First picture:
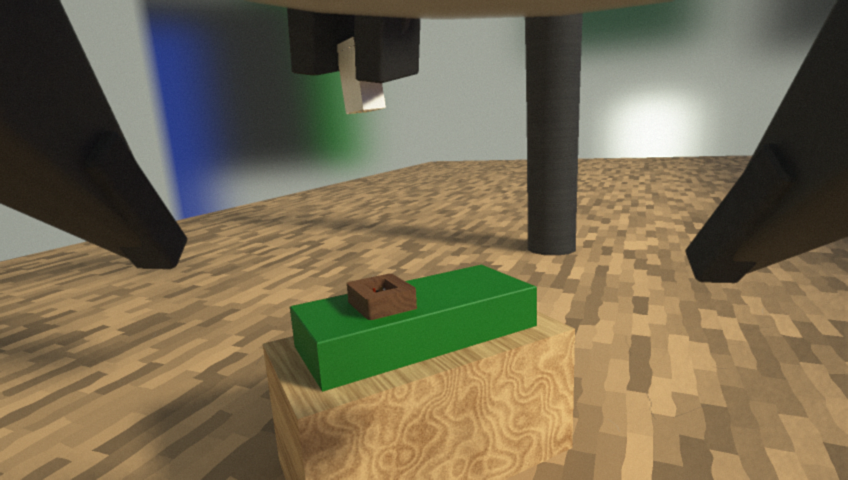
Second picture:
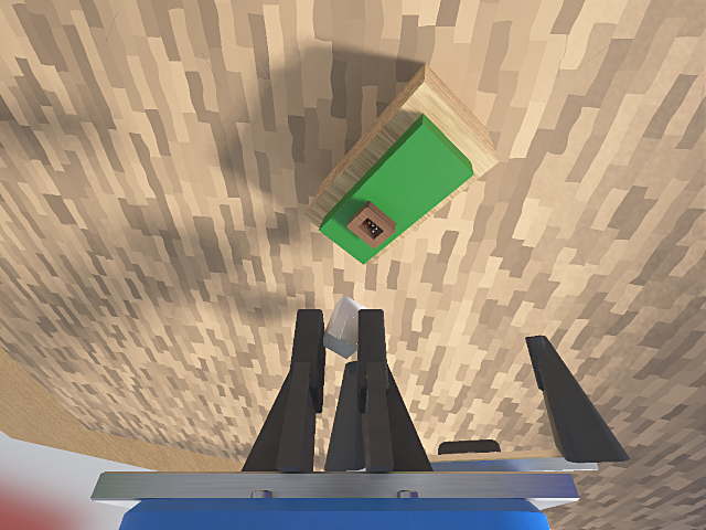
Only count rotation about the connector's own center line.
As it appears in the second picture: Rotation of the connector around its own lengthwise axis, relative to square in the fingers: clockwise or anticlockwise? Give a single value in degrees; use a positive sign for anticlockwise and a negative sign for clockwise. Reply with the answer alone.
-30.2

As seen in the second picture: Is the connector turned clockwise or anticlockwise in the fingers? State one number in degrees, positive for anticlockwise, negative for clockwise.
-30.2

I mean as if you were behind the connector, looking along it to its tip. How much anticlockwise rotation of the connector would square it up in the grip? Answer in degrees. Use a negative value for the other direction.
30.2

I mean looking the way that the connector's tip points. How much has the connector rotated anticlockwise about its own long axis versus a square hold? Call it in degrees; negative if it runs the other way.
-30.2
